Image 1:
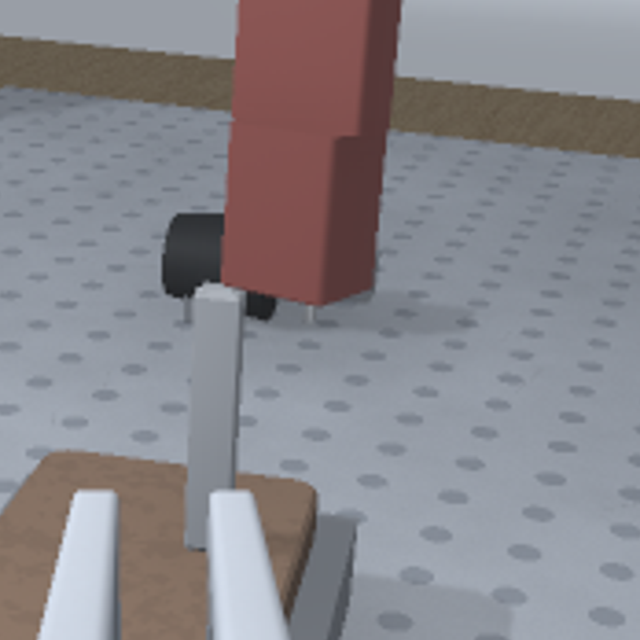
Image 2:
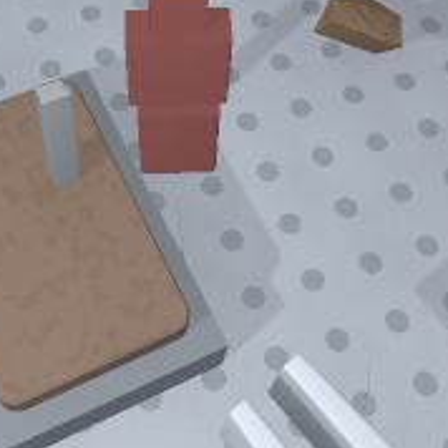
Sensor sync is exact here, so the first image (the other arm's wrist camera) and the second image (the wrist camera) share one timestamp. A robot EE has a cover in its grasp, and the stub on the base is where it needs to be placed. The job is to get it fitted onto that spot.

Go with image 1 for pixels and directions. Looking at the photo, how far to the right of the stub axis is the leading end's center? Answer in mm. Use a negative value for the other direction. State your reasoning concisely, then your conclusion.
Leading end at [296, 287], stub at [220, 286]
Gap along the axis ≈ 11.0 mm
Pushed straight on, it lands at [290, 375]
Its miss has a component of 74.3 px to the right
Scale that way ≈ 7.8 px/mm
Offset = 74.3 / 7.8 = 9.5 mm
Answer: 9.5

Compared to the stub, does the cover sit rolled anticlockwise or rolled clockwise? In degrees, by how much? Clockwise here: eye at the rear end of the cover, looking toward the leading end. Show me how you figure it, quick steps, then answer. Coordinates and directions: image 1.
Across its leading end, its midline runs from [246, 276] to [348, 298]
Matched to the stub, that would run from [237, 281] to [356, 293]
So it's rolled about 23° clockwise
Answer: Clockwise, 23°

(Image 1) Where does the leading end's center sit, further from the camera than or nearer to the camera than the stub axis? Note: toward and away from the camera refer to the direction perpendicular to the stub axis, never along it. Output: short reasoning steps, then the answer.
Image 1: leading end at [296, 287], stub at [220, 286]
Image 2: leading end at [176, 146], stub at [52, 87]
Let g be the gap along the axis, d the offset away from image 1's camera, and s the offset to the right in image 1
s ≈ 9.5 mm
In image 1 it looks 0.3 mm out along the axis: 0.94 g + 0.33 d - 0.01 s = 0.3
In image 2 it looks -14.0 mm out along the axis: 0.54 g + 0.76 d + 0.35 s = -14.0
Solving: g = 11.2 mm, d = -30.8 mm
Answer: Nearer

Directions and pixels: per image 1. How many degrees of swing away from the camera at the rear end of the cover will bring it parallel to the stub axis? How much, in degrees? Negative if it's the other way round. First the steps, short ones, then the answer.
If it were straight, the cover would be seen about 71° from end-on
It's seen about 76° from end-on
Its rear end leans 76 - 71 = 5° further from the camera, so its leading end points nearer to the camera
Answer: -5

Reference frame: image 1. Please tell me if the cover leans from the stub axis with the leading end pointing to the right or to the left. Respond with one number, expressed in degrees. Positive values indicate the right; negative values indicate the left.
0
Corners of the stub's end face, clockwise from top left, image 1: [202, 279], [244, 283], [238, 293], [196, 288]
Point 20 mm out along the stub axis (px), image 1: [227, 141]
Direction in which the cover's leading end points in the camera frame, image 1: [-0.04, 0.93, 0.37]
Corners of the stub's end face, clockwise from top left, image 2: [35, 84], [62, 74], [69, 89], [42, 99]
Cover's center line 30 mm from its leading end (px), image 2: [177, 43]
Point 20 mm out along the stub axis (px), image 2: [44, 30]
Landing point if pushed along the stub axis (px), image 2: [174, 173]
